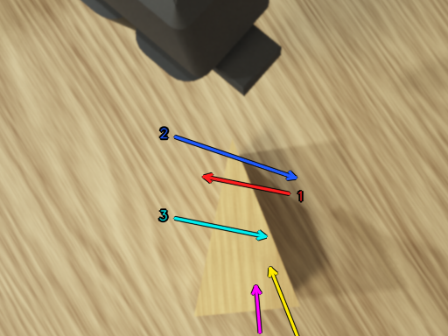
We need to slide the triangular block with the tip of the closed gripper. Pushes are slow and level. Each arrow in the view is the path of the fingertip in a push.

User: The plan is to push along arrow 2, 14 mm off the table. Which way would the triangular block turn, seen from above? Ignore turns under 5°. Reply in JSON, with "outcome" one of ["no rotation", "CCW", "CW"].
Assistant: {"outcome": "CW"}
